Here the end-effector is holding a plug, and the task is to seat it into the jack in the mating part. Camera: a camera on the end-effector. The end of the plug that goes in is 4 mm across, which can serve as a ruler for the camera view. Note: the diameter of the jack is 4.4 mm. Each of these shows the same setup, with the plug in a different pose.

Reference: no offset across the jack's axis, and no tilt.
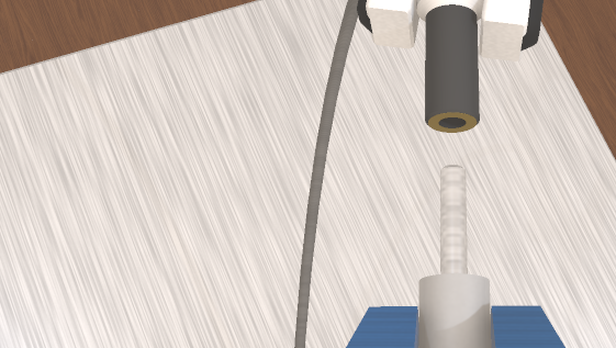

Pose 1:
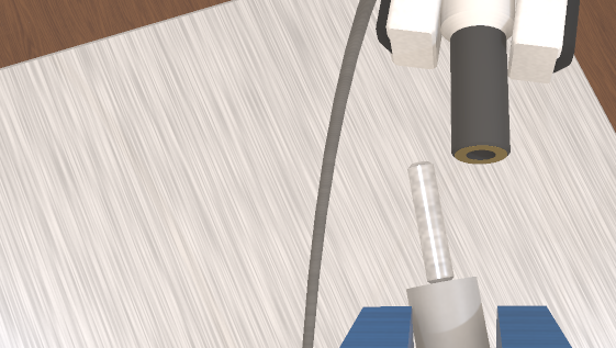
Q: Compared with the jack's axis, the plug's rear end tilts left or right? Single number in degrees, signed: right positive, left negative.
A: 10
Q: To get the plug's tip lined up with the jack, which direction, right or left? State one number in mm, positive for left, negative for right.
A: -9
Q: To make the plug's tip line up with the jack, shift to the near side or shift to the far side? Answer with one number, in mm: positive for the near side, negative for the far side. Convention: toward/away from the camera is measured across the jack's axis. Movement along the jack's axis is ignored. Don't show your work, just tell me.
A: 2
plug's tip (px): (419, 163)

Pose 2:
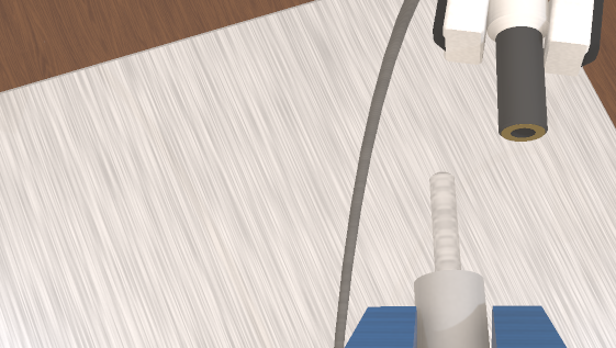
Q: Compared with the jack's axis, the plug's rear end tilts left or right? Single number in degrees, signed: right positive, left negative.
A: 4
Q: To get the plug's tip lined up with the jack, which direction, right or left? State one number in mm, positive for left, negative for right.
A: -14
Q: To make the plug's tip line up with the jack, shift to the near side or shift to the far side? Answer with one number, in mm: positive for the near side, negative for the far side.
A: -11
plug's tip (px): (441, 175)

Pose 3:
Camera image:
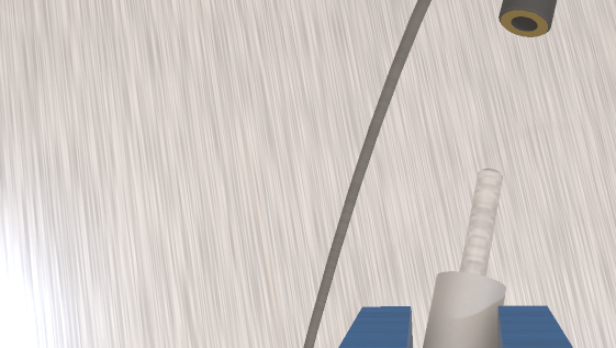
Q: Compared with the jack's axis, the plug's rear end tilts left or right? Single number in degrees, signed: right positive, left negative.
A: 3
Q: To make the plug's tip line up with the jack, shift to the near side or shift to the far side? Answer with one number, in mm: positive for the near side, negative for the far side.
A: 3
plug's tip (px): (491, 171)

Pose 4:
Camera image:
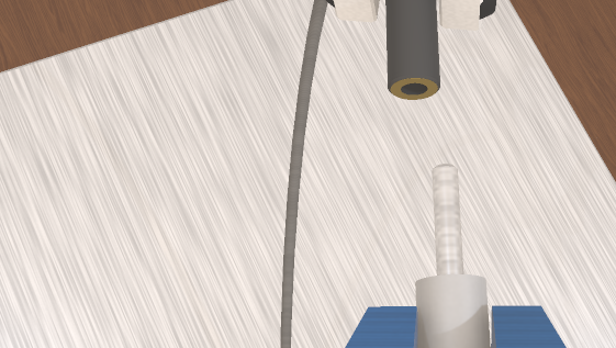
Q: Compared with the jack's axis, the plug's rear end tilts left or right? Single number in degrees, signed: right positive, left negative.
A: 0
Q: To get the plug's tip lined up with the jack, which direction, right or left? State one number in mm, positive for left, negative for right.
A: 4
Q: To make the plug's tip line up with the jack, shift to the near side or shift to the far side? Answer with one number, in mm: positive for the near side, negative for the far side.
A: -2
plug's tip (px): (444, 166)

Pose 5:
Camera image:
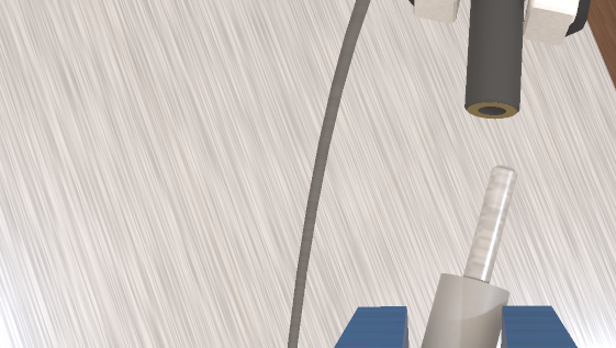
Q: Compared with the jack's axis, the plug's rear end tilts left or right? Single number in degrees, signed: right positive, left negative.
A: -12
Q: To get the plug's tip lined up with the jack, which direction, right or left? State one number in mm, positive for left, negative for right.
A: 2
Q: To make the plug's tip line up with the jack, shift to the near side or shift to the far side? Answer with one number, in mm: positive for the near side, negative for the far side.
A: -2
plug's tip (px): (505, 168)
